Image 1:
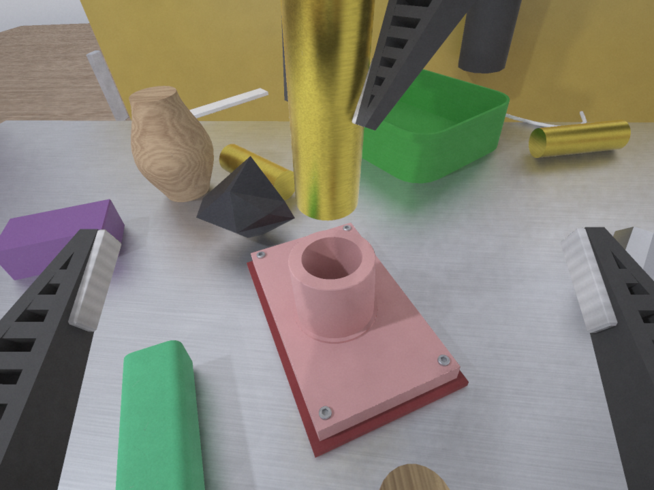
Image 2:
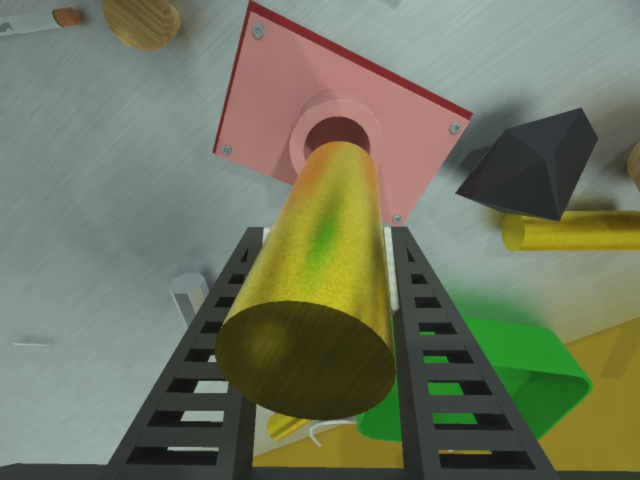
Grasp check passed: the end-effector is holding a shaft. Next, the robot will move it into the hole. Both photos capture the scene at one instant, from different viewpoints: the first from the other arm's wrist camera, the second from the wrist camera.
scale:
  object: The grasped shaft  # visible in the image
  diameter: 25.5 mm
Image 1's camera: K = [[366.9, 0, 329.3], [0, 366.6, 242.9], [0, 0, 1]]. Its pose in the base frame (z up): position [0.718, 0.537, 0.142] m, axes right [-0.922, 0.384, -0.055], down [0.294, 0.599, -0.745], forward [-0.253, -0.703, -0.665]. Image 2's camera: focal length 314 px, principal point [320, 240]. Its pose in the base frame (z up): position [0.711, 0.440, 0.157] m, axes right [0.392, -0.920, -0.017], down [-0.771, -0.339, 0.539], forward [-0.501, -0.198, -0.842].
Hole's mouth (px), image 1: [331, 256]
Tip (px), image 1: [326, 199]
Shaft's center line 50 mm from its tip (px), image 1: [327, 74]
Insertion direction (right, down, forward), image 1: [0.05, 0.74, 0.66]
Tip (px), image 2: [339, 179]
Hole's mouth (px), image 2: [336, 151]
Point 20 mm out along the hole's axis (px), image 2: [338, 167]
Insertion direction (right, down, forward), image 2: [0.02, -0.54, 0.84]
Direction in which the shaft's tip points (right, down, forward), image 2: [0.12, -0.52, 0.84]
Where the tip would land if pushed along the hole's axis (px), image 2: [336, 150]
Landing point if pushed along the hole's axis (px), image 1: [331, 257]

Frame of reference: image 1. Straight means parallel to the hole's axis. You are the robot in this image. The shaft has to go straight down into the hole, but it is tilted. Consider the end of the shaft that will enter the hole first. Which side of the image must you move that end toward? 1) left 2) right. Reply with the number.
2

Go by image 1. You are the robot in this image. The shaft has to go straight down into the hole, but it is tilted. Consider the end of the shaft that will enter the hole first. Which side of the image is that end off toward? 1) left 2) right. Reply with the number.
1

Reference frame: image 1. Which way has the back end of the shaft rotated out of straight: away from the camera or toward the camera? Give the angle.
Toward the camera, 5°

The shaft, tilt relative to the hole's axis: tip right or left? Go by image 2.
Right

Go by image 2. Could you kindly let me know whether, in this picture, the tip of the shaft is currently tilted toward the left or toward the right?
The tip is tilted toward the right.
